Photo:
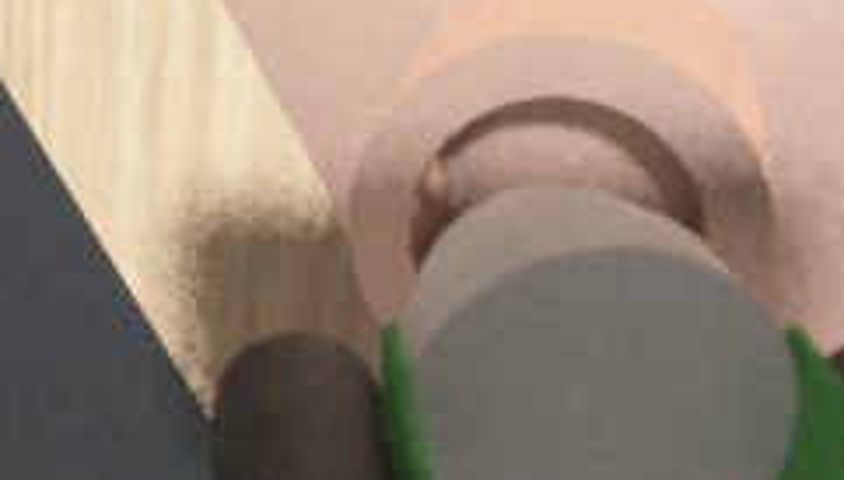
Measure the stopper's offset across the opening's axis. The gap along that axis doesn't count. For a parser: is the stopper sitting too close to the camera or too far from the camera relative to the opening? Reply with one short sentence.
It is too close to the camera.
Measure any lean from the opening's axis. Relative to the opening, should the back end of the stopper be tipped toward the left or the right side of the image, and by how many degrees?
Toward the left side, 16 degrees
